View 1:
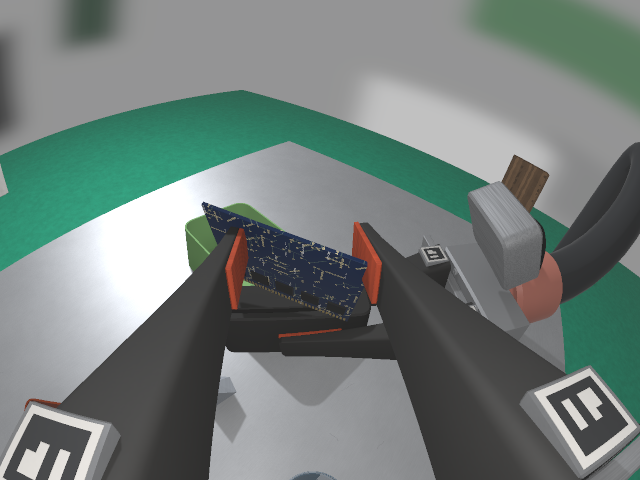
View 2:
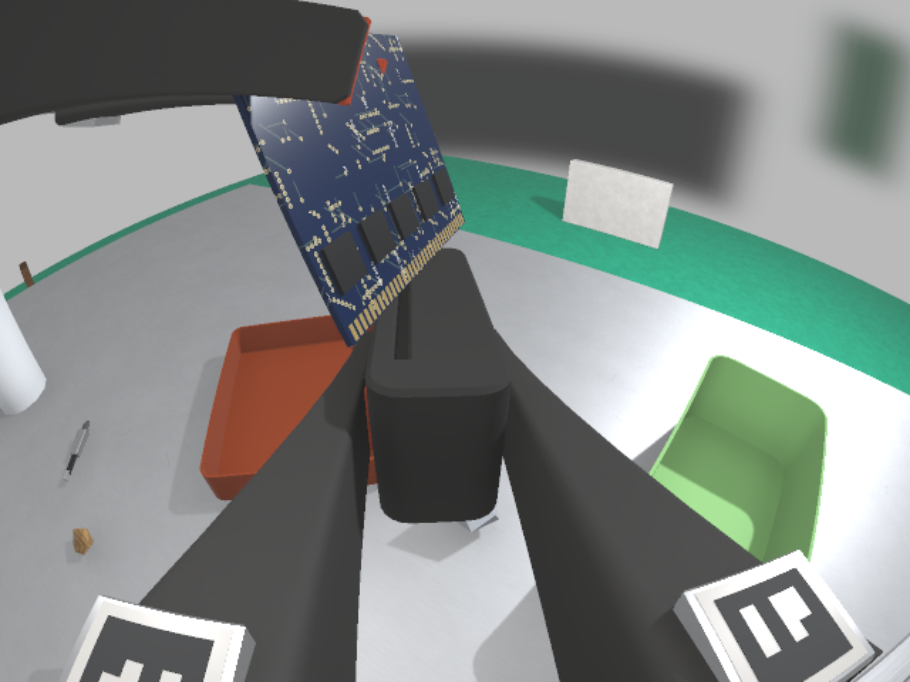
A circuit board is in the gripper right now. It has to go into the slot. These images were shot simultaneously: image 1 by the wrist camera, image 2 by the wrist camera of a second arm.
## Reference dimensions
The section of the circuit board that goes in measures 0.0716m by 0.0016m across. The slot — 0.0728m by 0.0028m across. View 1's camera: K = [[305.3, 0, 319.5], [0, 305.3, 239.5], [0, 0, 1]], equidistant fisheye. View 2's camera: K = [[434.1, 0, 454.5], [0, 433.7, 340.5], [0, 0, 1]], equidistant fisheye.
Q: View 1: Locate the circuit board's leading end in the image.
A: [286, 297]
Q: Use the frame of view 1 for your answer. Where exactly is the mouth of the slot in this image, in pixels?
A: [287, 309]
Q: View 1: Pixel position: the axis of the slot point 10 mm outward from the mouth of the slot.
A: [286, 297]
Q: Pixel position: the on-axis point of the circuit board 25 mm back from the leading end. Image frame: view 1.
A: [285, 278]
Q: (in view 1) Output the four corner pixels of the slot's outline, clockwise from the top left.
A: [224, 308], [350, 304], [351, 308], [223, 312]
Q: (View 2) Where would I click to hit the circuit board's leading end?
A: [420, 269]
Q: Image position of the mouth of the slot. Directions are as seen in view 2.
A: [403, 289]
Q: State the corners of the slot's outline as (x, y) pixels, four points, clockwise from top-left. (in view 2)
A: [401, 251], [409, 251], [408, 356], [393, 357]
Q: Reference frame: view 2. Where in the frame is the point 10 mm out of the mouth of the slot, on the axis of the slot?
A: [403, 252]
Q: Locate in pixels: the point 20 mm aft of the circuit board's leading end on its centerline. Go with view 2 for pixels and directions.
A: [392, 197]
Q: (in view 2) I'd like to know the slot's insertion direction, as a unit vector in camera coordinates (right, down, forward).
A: [-0.02, 0.89, 0.46]
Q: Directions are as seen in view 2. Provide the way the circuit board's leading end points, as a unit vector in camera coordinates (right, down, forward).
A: [0.32, 0.82, 0.46]
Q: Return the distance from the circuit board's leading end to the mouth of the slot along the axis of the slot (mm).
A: 6 mm
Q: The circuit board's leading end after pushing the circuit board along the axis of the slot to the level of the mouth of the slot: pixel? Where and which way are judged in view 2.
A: [420, 288]
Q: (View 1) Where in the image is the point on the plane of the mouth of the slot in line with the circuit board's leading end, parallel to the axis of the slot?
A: [287, 303]
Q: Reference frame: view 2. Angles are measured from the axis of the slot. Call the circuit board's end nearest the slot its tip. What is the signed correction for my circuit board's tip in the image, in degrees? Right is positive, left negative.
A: -20.2°
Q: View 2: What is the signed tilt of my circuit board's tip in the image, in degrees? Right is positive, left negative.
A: 20.2°
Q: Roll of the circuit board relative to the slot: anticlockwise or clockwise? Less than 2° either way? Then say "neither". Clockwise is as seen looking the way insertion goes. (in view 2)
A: clockwise
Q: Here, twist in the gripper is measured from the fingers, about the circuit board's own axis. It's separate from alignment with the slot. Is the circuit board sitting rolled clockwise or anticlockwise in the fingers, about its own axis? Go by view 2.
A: clockwise
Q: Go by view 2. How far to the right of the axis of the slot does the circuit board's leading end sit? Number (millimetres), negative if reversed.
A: 4
